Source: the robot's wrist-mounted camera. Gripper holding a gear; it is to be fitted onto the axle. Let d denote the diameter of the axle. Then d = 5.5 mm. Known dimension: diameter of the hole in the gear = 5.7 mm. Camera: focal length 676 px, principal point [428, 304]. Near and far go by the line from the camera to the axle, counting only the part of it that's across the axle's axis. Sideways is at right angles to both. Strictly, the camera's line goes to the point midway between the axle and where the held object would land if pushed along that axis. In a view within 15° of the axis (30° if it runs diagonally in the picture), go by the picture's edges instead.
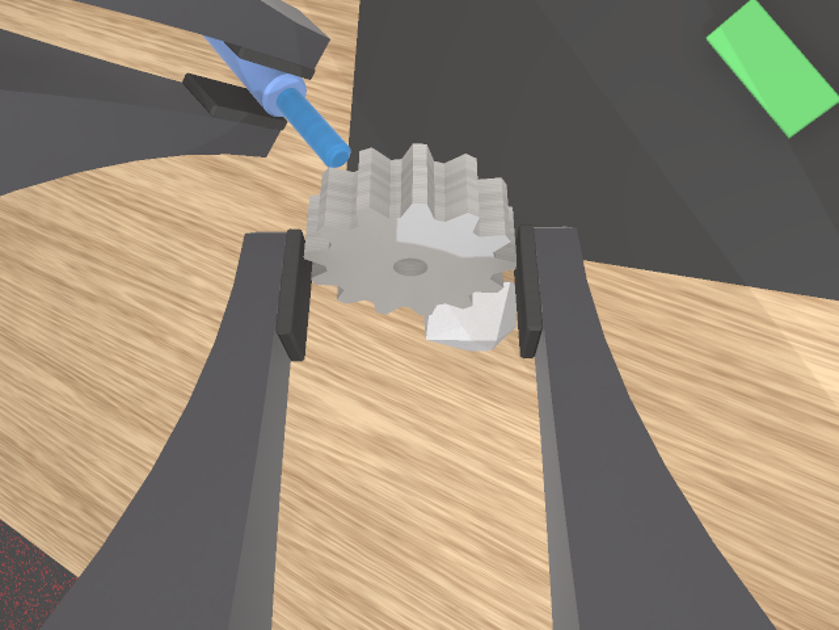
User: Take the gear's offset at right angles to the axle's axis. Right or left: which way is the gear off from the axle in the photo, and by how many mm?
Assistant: Right, 3 mm

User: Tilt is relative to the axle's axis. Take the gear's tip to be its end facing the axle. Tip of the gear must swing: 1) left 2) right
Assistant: 1

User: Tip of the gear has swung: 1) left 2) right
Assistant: 2

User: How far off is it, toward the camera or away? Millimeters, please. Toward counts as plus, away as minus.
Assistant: -2 mm
